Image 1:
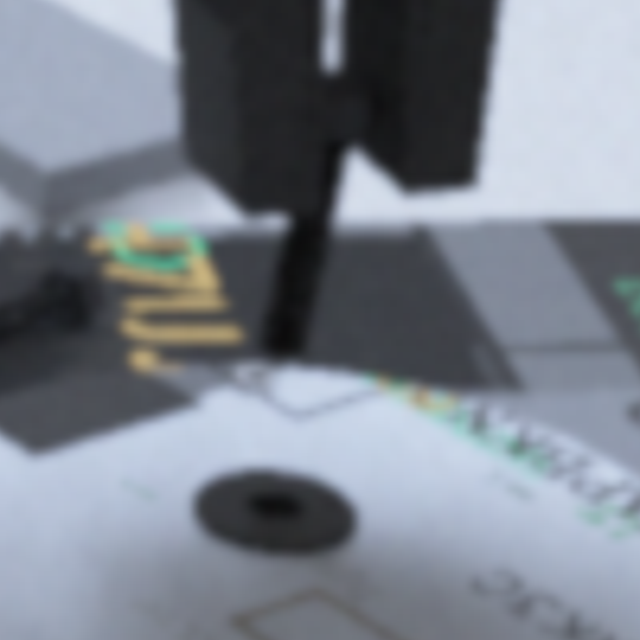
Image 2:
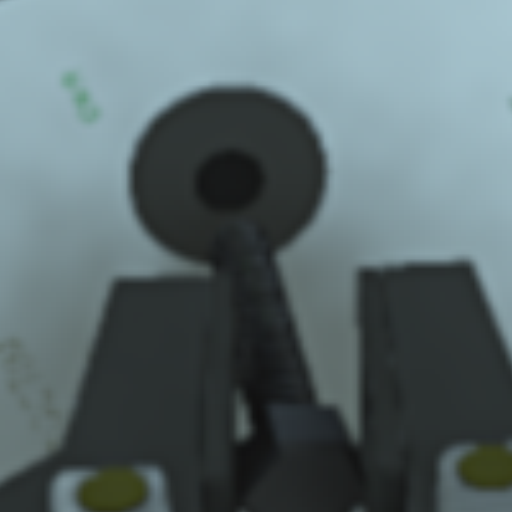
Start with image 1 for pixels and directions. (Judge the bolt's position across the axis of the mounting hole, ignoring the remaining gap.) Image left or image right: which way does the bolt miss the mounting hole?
Image left
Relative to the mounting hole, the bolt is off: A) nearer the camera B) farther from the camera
B
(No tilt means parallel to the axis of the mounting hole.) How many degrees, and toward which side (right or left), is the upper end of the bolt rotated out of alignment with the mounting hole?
5.3° to the right
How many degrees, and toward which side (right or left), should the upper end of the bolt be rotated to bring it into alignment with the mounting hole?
5.3° to the left
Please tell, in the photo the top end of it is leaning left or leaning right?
right
